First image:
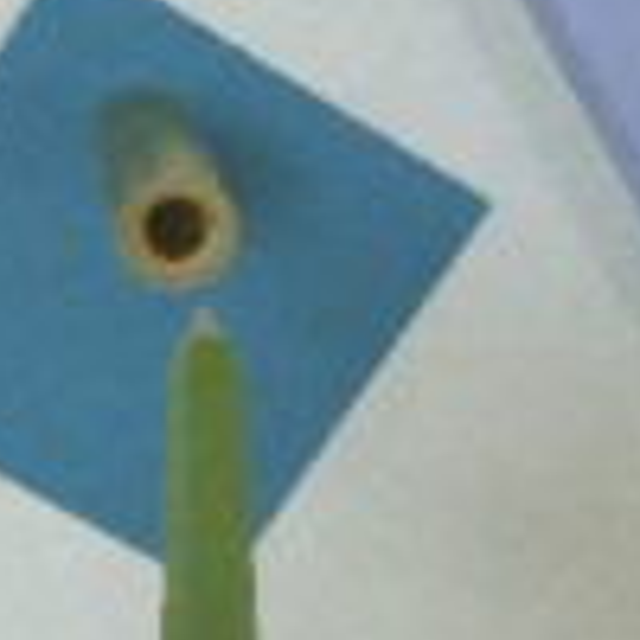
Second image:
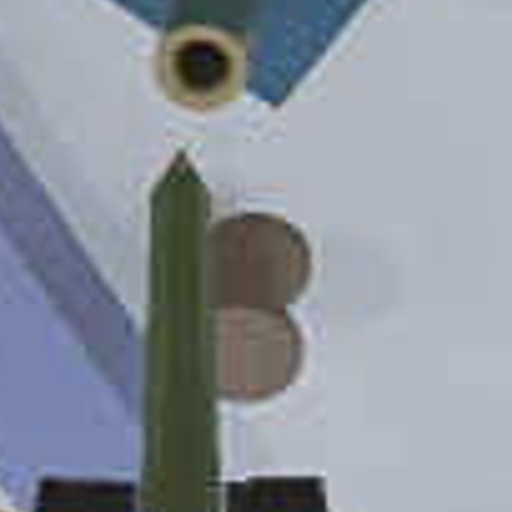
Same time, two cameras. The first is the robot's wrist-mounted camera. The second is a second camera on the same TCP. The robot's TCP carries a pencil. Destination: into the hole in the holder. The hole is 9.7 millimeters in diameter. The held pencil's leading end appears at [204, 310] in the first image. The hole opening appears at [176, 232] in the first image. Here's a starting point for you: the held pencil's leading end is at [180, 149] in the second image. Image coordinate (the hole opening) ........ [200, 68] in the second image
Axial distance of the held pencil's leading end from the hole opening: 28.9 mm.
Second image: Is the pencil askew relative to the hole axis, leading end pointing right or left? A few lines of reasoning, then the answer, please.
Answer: Leading end at [180, 149]
50 mm back along its center line: [181, 313]
If it were straight, that would be at [134, 331]
The difference has a component of 40.4 px right
At about 7.27 px/mm, that's 40.4 / 7.27 = 5.6 mm
Its tail end leans asin(5.6 / 50) = 6° that way, so its leading end points left
Answer: left
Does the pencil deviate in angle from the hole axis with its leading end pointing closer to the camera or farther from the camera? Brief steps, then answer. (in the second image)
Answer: Leading end at [180, 149]
50 mm back along its center line: [181, 313]
If it were straight, that would be at [134, 331]
The difference has a component of 26.6 px closer to the camera
At about 5.75 px/mm, that's 26.6 / 5.75 = 4.6 mm
Its tail end leans asin(4.6 / 50) = 5° that way, so its leading end points farther from the camera
Answer: farther
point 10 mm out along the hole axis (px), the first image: [185, 257]
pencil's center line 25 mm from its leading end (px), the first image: [206, 407]
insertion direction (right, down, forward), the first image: [-0.06, -0.23, 0.97]
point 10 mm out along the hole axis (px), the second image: [194, 94]
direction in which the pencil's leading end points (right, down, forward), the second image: [0.06, -0.30, 0.95]
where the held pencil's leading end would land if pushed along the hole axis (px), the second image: [200, 68]
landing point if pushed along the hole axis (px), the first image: [177, 232]
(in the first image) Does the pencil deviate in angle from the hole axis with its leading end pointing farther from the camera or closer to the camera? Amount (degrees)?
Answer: 2° closer
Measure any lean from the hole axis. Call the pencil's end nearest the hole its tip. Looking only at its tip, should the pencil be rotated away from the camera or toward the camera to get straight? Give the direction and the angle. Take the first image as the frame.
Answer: Away from the camera, 2°
